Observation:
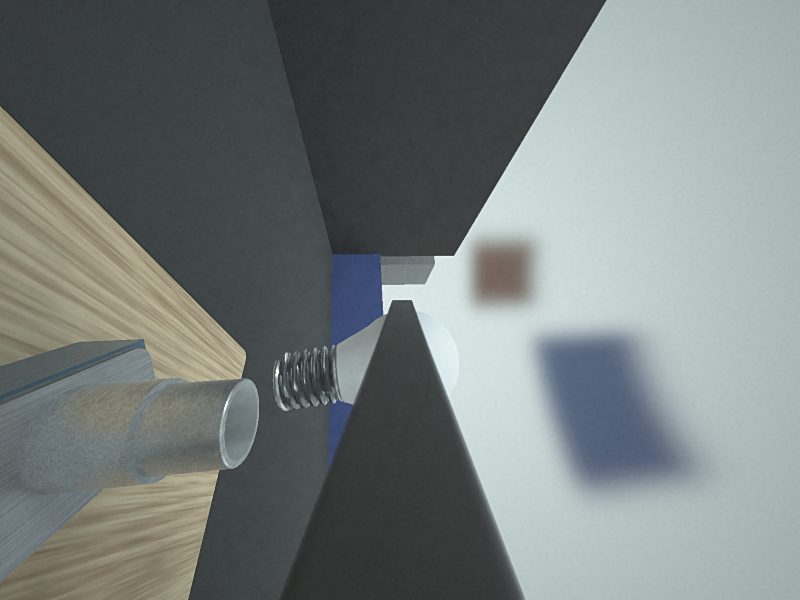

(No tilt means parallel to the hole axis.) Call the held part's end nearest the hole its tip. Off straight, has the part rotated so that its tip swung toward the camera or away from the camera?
Away from the camera
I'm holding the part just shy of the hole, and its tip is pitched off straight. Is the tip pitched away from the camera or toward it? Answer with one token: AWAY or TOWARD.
AWAY
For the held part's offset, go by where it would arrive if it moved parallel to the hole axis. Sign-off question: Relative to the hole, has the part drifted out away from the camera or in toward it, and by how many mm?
Out away from the camera, 7 mm
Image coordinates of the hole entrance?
x=243, y=420
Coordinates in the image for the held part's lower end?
x=283, y=381
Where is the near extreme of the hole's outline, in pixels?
x=225, y=424
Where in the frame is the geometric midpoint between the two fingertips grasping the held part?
x=402, y=355
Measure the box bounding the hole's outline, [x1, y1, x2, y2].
[224, 384, 257, 460]
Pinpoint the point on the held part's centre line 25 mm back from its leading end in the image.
x=339, y=372
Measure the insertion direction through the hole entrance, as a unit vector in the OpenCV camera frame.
[-0.99, 0.03, -0.13]
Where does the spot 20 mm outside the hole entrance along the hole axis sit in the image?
x=295, y=416
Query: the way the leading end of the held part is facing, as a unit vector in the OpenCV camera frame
[-0.98, 0.14, -0.11]
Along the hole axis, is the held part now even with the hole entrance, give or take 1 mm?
no
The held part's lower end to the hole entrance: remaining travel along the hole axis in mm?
12 mm
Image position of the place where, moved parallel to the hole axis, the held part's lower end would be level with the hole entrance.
x=254, y=383
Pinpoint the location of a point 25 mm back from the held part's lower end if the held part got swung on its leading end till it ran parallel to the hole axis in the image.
x=340, y=377
